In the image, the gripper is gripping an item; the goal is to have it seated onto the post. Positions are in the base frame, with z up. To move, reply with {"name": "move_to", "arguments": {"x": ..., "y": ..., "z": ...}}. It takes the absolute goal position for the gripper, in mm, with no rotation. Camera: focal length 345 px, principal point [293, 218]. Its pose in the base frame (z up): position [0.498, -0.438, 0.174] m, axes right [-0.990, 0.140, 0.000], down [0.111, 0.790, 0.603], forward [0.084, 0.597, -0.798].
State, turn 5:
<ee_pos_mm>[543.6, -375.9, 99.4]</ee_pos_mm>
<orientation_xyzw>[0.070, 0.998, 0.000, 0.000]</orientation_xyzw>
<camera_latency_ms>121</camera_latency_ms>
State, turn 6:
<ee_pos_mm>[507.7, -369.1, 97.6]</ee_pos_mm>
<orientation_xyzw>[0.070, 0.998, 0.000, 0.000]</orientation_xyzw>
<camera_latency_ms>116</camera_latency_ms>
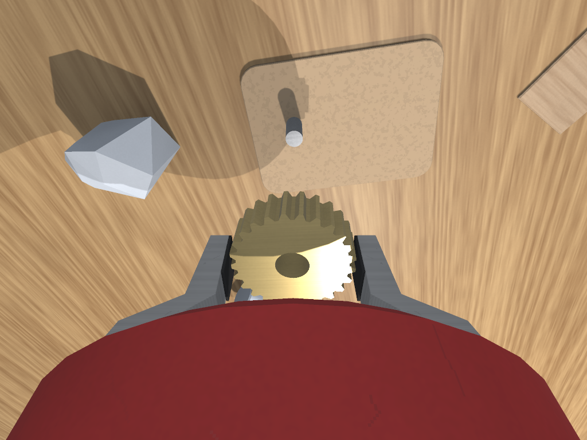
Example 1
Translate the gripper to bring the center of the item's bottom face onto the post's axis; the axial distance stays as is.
{"name": "move_to", "arguments": {"x": 507.3, "y": -369.8, "z": 97.6}}

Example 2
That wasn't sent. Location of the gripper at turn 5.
[543.6, -375.9, 99.4]

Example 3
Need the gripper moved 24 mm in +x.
{"name": "move_to", "arguments": {"x": 531.7, "y": -369.1, "z": 97.6}}

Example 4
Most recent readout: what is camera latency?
116 ms
